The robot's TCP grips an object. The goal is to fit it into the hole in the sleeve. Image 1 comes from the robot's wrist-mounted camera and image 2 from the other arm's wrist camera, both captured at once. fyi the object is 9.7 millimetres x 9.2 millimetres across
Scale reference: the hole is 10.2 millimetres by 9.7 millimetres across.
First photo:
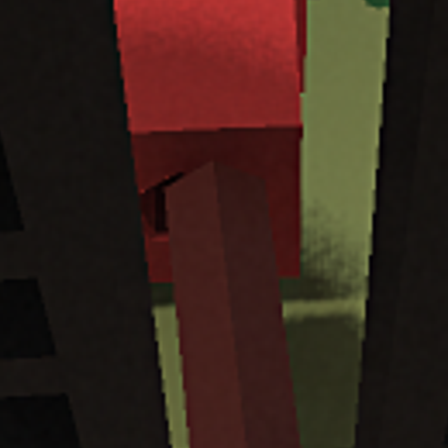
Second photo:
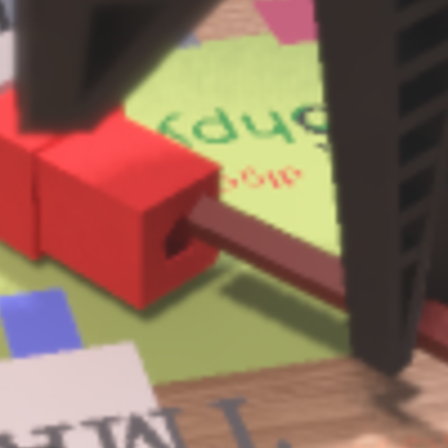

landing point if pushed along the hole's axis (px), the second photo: (193, 210)
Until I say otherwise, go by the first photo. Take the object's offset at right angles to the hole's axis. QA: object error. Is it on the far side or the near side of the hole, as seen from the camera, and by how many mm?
Near side, 5.4 mm
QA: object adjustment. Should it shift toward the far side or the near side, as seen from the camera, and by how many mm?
Far side, 5.4 mm
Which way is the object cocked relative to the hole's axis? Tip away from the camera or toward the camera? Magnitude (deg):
0.6° toward
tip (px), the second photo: (202, 215)
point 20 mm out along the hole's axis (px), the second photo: (254, 278)
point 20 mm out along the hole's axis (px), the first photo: (184, 367)
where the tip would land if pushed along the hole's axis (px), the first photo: (214, 175)
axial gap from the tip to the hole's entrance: 2.5 mm
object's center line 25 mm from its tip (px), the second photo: (301, 263)
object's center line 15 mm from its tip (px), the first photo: (228, 313)
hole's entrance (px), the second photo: (181, 238)
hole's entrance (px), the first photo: (182, 210)
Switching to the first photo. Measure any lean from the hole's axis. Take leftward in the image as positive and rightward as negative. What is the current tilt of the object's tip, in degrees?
3.9°
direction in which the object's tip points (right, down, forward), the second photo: [-0.71, -0.43, 0.56]
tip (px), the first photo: (215, 193)
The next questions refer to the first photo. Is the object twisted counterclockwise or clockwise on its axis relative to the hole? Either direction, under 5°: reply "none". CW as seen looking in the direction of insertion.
none
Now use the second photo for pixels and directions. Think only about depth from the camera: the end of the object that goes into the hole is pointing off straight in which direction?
Toward the camera
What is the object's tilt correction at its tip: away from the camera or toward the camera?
The tip needs 3.4° away from the camera.
